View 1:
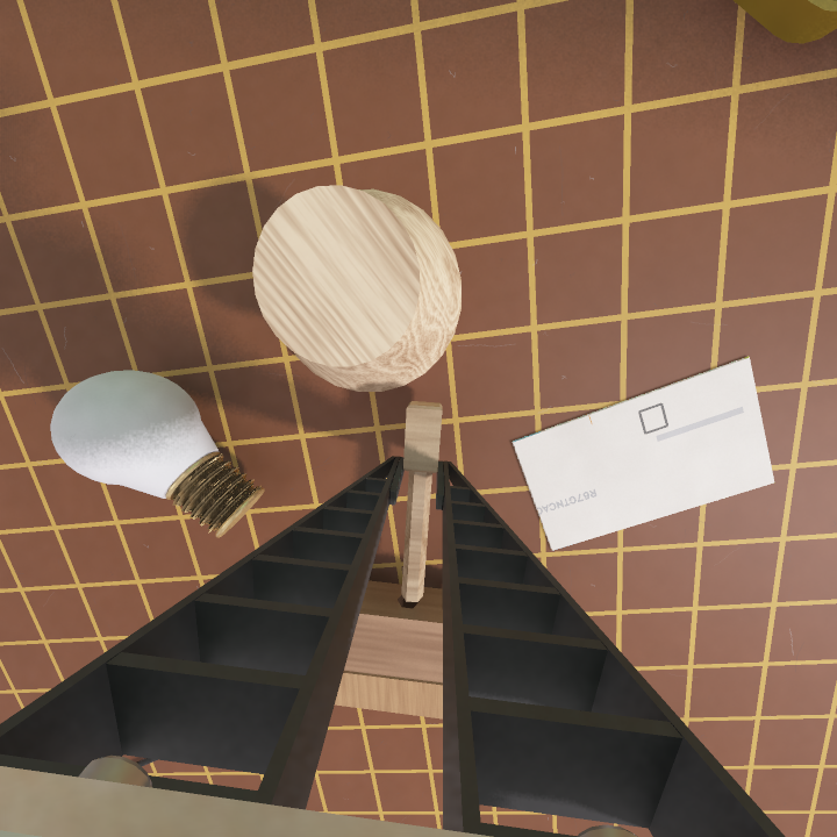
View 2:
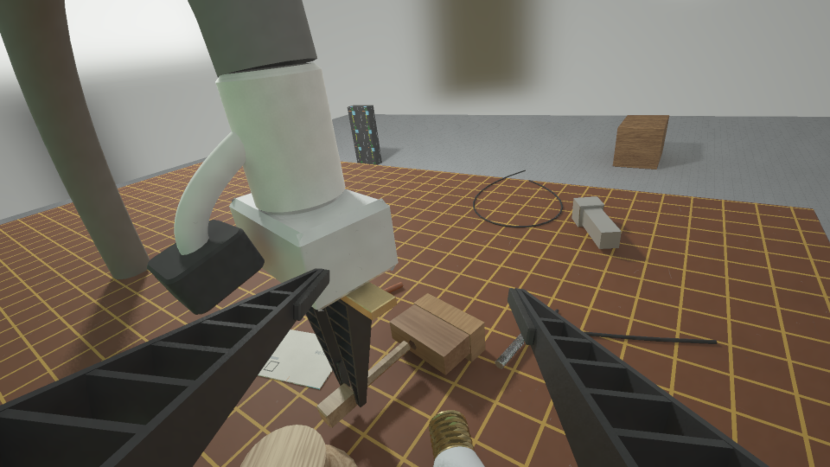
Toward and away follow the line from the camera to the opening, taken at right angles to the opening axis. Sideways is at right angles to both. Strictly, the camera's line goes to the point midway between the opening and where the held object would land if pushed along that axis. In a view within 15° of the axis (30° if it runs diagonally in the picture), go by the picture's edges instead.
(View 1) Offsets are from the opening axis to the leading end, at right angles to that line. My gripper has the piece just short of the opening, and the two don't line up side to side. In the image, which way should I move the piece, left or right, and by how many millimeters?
Left, 1.6 mm

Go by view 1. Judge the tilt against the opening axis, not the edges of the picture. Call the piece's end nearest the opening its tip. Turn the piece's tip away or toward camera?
away

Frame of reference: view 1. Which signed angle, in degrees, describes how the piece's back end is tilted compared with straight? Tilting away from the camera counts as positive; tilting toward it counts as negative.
+3°

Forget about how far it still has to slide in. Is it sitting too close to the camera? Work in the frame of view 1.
Yes

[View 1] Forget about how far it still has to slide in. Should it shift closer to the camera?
No

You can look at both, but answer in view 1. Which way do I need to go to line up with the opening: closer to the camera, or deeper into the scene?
Deeper into the scene.
